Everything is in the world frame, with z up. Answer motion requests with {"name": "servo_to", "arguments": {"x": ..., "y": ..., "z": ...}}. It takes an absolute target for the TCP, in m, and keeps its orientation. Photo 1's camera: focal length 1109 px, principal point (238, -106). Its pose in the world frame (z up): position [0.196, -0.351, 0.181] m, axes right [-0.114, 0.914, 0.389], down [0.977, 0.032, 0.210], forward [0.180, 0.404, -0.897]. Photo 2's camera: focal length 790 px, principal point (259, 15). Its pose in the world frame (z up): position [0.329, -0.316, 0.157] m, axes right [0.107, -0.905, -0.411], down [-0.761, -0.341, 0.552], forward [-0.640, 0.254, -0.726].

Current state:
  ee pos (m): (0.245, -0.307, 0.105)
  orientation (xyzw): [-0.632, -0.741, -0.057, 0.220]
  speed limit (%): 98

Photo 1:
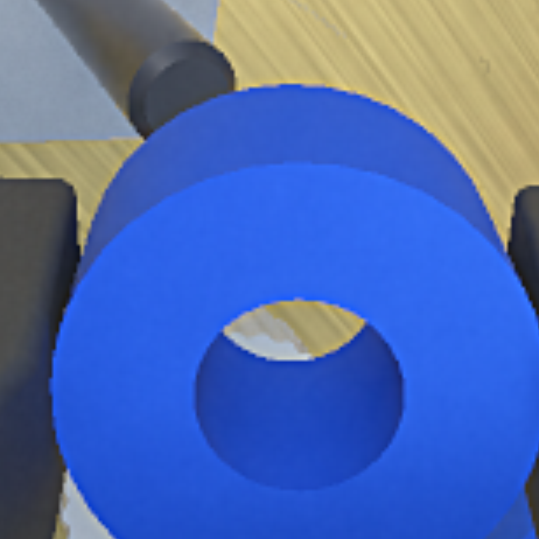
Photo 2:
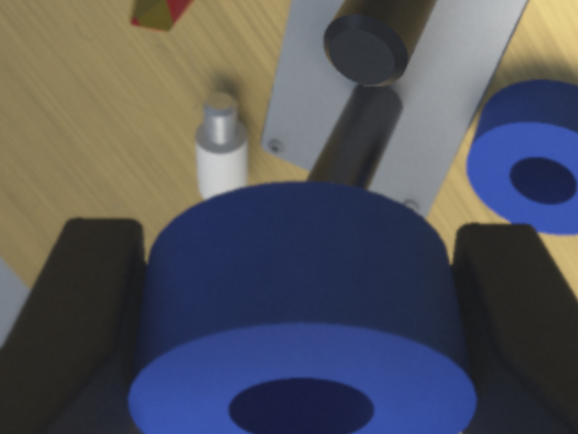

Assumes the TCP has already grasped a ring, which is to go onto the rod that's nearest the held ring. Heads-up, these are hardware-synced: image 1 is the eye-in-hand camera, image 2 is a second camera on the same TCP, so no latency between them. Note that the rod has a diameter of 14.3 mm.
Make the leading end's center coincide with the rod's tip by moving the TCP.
{"name": "servo_to", "arguments": {"x": 0.245, "y": -0.301, "z": 0.064}}
